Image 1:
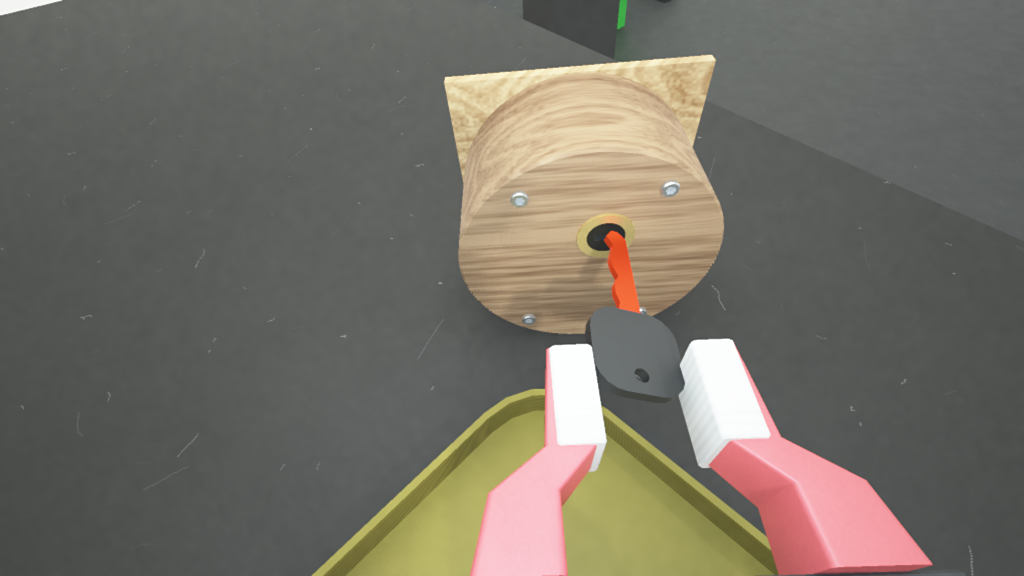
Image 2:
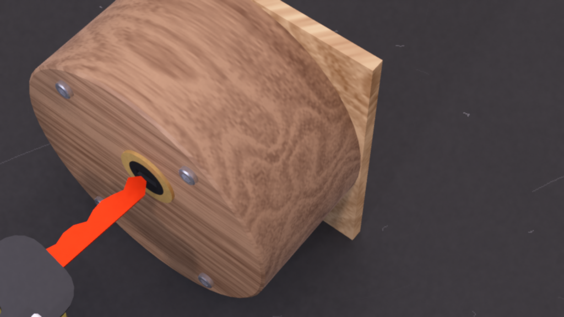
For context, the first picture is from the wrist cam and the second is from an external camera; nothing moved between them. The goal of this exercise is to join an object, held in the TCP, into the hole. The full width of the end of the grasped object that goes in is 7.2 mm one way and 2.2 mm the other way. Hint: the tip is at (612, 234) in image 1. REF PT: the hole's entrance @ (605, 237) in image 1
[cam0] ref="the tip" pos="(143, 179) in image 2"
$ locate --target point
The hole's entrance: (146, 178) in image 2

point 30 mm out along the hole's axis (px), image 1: (621, 307)
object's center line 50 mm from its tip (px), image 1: (636, 365)
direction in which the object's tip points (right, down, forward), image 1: [0.03, -0.75, 0.66]
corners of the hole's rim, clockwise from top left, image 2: (135, 168), (155, 182), (156, 187), (137, 173)
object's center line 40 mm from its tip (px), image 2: (34, 275)
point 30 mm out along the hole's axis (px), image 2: (71, 251)
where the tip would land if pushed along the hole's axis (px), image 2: (148, 174)
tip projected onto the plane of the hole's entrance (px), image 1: (611, 229)

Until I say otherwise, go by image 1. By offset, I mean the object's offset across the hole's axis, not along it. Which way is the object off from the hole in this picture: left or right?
right

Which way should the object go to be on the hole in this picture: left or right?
left

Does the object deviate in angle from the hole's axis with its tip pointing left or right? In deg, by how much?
right, 2°

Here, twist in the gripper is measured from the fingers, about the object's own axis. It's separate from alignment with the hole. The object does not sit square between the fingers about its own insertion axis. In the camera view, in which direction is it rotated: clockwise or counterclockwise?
Clockwise

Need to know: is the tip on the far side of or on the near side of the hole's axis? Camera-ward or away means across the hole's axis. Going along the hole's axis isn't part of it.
near side

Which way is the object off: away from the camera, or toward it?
toward

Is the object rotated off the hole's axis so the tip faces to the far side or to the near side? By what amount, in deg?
far side, 2°

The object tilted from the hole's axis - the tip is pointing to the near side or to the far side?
far side

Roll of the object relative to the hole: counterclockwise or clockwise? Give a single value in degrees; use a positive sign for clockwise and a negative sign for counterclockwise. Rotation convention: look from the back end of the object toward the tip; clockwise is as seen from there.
21
